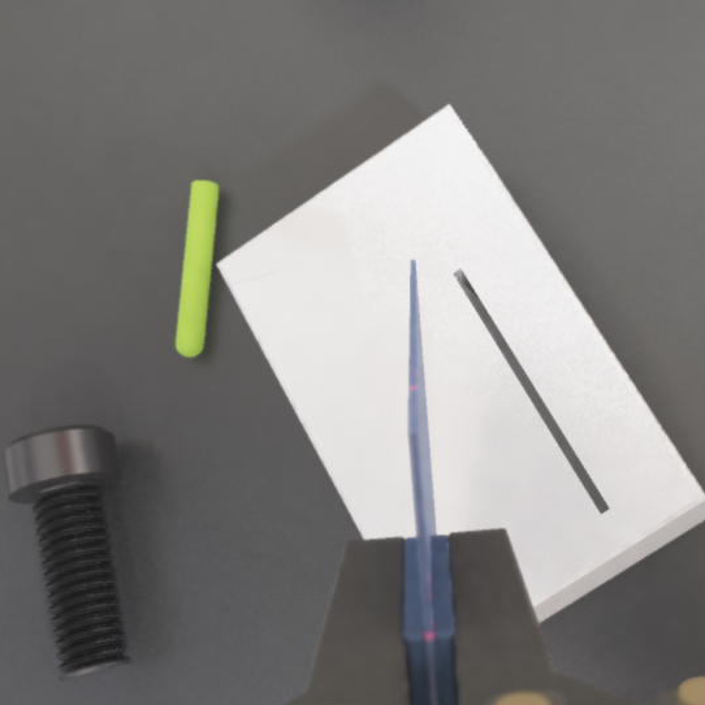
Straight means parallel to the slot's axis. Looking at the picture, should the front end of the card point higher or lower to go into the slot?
lower
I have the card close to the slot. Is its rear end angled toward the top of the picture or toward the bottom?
Bottom
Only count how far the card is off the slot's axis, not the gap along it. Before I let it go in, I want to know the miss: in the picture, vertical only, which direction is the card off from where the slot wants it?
Down
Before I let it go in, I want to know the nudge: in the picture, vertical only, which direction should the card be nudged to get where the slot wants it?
Up
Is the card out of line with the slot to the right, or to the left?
left
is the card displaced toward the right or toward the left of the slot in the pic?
toward the left
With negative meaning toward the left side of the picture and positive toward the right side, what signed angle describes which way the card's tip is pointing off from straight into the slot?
-16°
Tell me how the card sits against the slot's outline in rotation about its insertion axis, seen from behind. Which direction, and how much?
Clockwise, 30 degrees
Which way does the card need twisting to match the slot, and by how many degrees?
Counterclockwise, 30°
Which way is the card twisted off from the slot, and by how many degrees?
Clockwise, 30°
